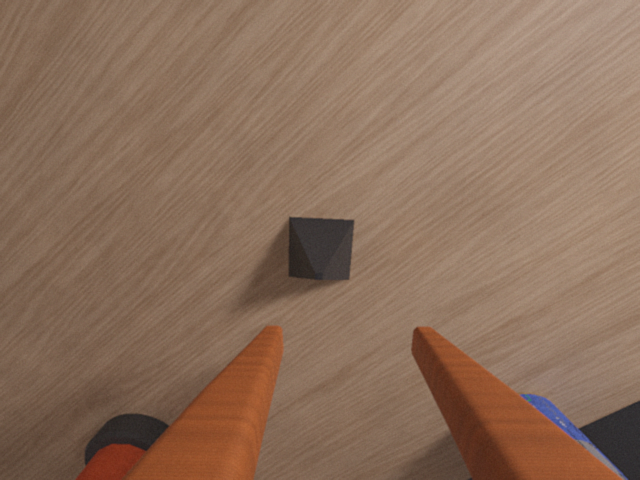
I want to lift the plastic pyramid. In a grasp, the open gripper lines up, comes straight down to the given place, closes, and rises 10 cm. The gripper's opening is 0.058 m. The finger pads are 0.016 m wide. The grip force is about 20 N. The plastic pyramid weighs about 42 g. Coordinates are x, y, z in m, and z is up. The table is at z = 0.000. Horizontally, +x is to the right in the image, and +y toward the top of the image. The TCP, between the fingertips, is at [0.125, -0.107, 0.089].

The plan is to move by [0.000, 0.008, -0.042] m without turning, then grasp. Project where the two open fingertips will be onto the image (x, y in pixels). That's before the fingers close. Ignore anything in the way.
[293, 281] and [388, 282]

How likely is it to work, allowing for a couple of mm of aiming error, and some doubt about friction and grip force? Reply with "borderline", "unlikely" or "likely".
likely
